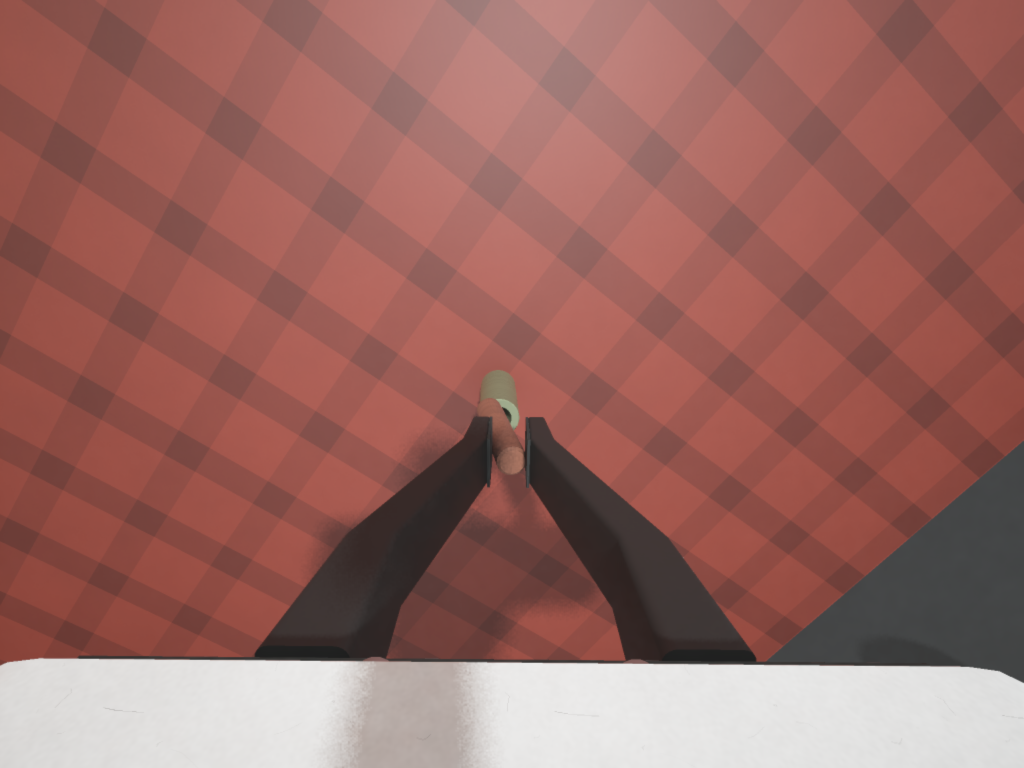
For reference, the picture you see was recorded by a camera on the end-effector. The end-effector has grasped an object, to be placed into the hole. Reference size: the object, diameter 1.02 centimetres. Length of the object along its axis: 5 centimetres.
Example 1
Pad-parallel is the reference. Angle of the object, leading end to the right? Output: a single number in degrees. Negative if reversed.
-11

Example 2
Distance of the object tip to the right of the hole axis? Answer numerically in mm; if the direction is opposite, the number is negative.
-4.4

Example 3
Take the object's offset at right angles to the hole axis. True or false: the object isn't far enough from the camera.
True

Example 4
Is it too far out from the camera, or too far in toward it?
Too far in toward the camera, 7.5 mm.

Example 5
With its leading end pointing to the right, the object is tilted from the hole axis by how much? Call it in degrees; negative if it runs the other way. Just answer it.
-9

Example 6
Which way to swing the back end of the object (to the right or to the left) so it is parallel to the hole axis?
left

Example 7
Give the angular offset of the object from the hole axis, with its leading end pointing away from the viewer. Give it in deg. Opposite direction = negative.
1
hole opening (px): (499, 418)
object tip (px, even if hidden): (488, 408)
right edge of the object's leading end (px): (498, 408)
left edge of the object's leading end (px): (479, 409)
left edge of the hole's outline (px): (486, 418)
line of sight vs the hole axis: 23 degrees
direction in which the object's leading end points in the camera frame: [-0.20, -0.30, 0.93]
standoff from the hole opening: 7.2 mm
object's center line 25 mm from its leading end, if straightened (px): (488, 434)
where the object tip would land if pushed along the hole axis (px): (488, 402)
